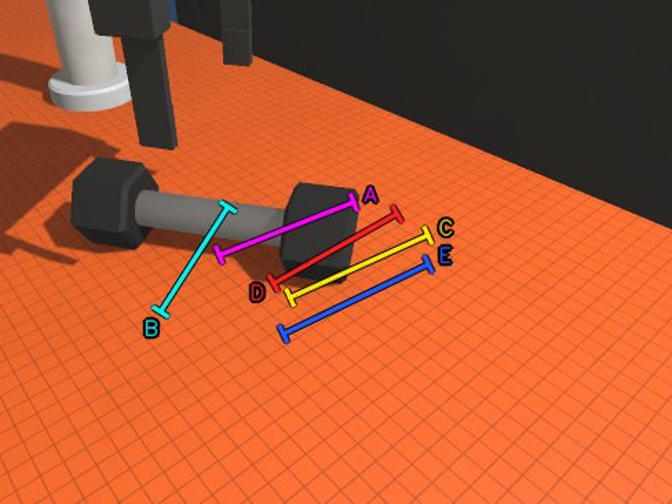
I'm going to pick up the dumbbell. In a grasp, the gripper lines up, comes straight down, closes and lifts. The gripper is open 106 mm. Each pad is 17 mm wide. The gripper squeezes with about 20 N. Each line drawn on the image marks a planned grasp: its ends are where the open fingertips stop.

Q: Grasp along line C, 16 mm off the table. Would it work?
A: No
